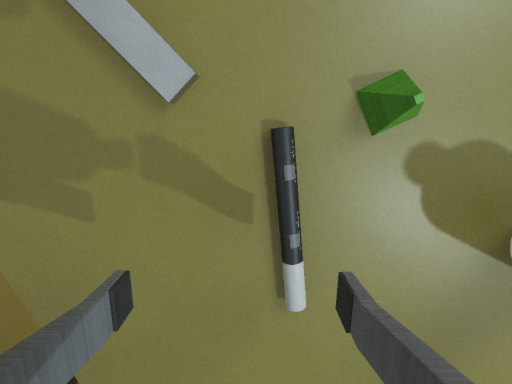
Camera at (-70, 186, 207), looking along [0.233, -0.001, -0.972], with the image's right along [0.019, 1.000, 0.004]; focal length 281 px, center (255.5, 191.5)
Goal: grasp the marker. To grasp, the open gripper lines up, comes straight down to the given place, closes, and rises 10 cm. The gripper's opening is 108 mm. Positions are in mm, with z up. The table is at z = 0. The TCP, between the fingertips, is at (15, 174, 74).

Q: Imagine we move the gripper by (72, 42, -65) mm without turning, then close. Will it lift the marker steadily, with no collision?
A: No

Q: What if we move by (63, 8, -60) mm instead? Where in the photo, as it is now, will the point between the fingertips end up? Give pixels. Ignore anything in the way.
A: (252, 317)

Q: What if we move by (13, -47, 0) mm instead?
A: (148, 312)

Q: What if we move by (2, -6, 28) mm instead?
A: (214, 331)

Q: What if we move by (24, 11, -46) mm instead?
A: (256, 281)

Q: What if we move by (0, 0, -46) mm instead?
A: (239, 251)

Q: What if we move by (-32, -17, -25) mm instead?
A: (206, 216)

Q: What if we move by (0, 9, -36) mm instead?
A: (251, 257)

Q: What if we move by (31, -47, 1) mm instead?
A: (151, 341)
